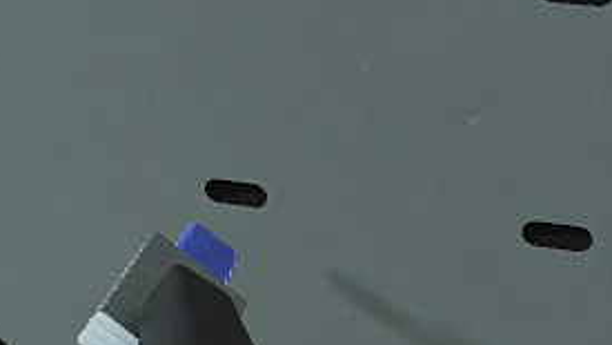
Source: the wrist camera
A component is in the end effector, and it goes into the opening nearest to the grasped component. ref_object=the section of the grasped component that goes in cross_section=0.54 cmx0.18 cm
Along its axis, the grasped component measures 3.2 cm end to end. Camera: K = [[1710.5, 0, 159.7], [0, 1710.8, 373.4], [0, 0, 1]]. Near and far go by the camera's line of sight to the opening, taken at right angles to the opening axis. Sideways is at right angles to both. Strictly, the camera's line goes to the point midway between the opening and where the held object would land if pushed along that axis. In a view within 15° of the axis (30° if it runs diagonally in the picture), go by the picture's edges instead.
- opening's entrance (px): [235, 193]
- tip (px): [211, 244]
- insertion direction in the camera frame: [0.36, -0.57, 0.74]
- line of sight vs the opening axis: 36°
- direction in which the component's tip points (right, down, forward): [0.18, -0.34, 0.92]
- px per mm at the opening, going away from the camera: 8.7
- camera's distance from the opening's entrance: 16.1 cm
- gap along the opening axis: 10 mm
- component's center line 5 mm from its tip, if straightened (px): [191, 274]
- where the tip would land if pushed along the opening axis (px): [247, 189]
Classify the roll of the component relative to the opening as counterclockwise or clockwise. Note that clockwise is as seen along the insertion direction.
clockwise
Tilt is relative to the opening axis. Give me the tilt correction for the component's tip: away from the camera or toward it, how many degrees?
Toward the camera, 20°
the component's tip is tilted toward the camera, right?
no
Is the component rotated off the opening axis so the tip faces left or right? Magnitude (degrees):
left, 1°
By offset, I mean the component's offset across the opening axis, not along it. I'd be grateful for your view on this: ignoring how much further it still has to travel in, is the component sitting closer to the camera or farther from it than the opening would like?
closer
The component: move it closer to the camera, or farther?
Farther
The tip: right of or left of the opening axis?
right
